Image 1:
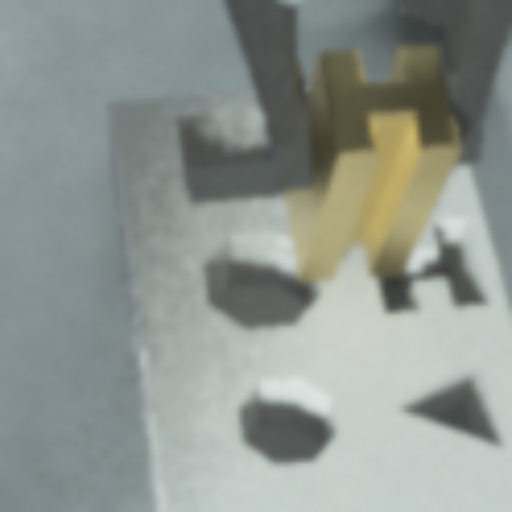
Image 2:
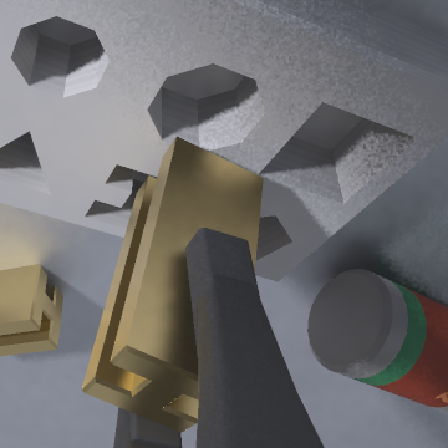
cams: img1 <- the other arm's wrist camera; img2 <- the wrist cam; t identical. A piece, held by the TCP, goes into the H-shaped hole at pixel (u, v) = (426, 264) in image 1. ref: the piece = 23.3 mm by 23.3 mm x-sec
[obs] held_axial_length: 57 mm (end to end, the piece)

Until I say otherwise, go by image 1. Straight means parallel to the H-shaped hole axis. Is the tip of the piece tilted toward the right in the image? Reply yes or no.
no
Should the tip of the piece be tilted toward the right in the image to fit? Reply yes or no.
yes
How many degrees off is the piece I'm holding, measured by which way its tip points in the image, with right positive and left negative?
-5°
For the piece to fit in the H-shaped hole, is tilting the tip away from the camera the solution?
No
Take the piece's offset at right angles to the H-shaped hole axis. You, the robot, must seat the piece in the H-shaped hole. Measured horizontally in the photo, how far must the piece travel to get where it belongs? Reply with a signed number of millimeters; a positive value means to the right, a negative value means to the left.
+19.5 mm
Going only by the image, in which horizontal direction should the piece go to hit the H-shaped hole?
Rightward
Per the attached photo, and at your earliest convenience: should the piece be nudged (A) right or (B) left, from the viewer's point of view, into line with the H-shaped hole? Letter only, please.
A
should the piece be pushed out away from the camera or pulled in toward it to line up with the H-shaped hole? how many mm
pulled in toward the camera, 0.9 mm
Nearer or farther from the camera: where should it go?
nearer
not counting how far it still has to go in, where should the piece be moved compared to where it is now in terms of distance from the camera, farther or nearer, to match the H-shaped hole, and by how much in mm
nearer, 0.9 mm
